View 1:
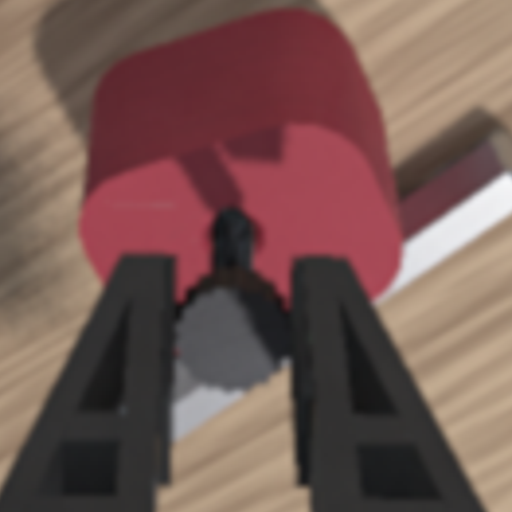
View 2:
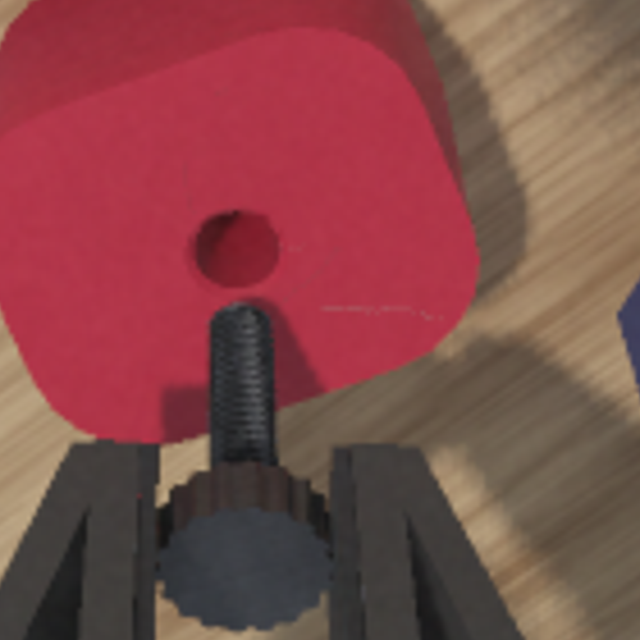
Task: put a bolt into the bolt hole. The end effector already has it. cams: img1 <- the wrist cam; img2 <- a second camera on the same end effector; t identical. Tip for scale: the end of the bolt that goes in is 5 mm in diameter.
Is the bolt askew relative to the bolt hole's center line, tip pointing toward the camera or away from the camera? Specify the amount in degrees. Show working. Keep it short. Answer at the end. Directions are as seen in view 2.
Tip at (240, 325)
20 mm back along its center line: (244, 546)
If it were straight, that would be at (244, 495)
The difference has a component of 56.0 px away from the camera
At about 13.01 px/mm, that's 56.0 / 13.01 = 4.3 mm
Its rear end leans asin(4.3 / 20) = 12° that way, so its tip points toward the camera
So: 12° toward
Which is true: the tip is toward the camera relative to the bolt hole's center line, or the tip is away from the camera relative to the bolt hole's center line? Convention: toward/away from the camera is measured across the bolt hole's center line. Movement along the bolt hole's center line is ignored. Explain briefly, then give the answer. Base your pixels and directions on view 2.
View 2: tip at (240, 325), bolt hole at (237, 254)
View 1: tip at (231, 224), bolt hole at (233, 237)
Let g be the gap along the axis, d the offset away from view 2's camera, and s the offset to the right in view 2
s ≈ 0.1 mm
In view 2 it looks 5.1 mm out along the axis: 0.51 g + 0.86 d = 5.1
In view 1 it looks -1.4 mm out along the axis: 0.68 g - 0.73 d + 0.01 s = -1.4
Solving: g = 2.6 mm, d = 4.4 mm
So: Away
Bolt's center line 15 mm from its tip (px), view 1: (232, 300)
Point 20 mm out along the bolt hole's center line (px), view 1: (234, 374)
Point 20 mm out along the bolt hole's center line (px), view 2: (240, 413)
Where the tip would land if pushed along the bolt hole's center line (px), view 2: (240, 306)
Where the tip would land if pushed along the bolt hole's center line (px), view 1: (231, 208)
